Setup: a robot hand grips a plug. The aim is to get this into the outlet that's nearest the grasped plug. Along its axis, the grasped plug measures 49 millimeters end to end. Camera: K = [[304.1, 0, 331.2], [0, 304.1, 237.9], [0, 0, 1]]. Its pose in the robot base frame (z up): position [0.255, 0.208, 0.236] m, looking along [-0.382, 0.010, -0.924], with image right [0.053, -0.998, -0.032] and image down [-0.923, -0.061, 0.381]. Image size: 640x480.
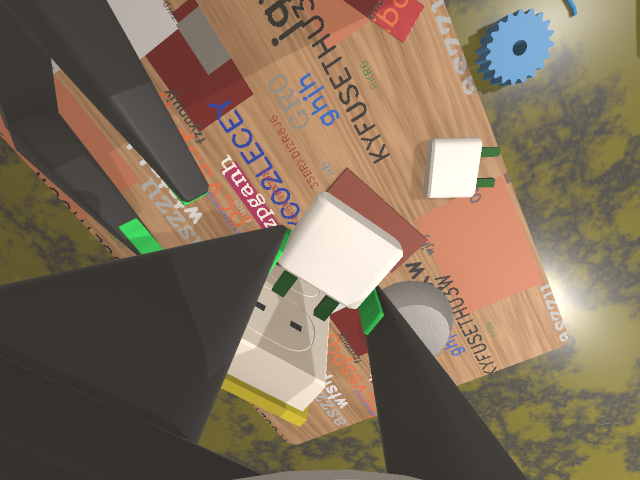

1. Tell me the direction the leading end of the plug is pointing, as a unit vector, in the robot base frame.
[-0.85, 0.52, 0.00]
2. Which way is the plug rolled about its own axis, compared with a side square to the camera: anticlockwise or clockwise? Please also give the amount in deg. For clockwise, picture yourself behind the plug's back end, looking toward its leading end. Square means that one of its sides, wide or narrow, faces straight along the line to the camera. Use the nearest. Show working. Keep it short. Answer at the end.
Across its leading end, its midline runs from (271, 288) to (324, 319)
Square to the camera, that would run from (274, 285) to (322, 323)
So it's rolled about 14° anticlockwise
So: anticlockwise, 14 deg
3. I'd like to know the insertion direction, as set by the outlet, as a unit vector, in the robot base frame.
[-0.85, 0.52, 0.00]
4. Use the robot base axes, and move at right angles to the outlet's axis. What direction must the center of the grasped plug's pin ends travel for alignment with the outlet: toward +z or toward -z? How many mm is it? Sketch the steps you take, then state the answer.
Move to the right ≈ -4.5 mm, along [-0.51, -0.83, 0.23]
Move further from the camera ≈ 11.7 mm, along [-0.12, -0.20, -0.97]
z: -4.5 × 0.23 + 11.7 × -0.97 = -12.4 mm
So: -z, 12.4 mm
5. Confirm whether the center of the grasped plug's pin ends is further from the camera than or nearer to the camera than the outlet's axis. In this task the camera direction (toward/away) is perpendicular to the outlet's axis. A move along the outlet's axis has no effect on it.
nearer
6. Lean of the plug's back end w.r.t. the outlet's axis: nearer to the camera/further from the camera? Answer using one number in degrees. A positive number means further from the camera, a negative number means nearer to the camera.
0
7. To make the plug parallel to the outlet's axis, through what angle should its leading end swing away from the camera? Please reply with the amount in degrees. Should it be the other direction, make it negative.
0
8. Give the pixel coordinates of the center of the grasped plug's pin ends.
(298, 304)
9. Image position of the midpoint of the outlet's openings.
(277, 315)
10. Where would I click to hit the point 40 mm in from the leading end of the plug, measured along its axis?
(350, 238)
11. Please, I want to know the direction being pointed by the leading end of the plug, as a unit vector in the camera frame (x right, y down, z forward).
[-0.57, 0.75, 0.33]
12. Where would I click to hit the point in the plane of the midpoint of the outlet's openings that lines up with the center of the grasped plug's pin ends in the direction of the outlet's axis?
(275, 333)
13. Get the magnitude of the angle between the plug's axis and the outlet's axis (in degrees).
0 deg
